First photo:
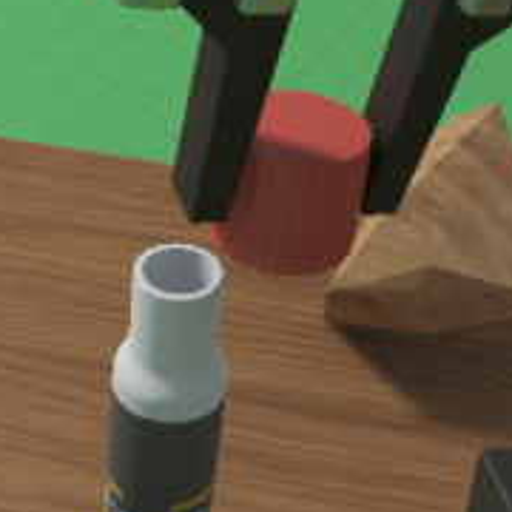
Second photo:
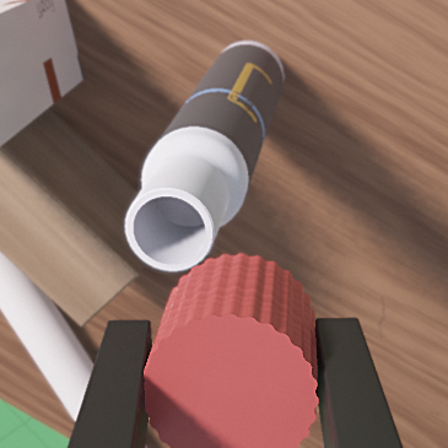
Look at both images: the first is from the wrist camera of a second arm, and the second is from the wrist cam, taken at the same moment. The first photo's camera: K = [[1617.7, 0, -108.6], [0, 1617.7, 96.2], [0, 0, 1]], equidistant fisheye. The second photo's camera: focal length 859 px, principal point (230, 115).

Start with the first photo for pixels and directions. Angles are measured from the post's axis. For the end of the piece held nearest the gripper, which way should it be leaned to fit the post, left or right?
left
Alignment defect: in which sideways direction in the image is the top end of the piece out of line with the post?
Right
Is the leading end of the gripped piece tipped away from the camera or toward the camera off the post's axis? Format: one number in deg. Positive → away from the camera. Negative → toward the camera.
-5
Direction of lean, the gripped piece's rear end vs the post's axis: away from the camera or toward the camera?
away
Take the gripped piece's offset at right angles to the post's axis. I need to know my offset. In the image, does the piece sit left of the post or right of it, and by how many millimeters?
Right of it, 14 mm
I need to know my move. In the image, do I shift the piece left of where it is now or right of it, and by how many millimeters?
Left of it, 14 mm
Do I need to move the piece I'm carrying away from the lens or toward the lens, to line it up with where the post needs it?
I need to move it away from the lens.
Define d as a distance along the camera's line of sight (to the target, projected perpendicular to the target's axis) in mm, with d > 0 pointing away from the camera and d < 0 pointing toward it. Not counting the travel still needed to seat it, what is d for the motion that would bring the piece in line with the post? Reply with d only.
3
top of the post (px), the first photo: (178, 270)
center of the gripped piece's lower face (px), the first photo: (281, 235)
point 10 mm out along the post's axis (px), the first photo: (183, 216)
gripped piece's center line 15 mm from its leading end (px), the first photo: (295, 143)
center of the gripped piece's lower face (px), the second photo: (240, 324)
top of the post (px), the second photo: (169, 230)
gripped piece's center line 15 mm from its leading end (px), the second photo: (231, 382)
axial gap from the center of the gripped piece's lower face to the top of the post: 11 mm
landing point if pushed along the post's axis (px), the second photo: (249, 287)
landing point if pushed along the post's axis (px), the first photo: (274, 292)
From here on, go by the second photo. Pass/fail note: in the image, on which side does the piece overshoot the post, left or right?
Right
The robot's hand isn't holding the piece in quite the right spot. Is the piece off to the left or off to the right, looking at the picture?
It's off to the right.
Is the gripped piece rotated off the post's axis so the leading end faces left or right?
left
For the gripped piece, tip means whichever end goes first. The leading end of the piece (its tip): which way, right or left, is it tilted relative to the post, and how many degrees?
Left, 2°
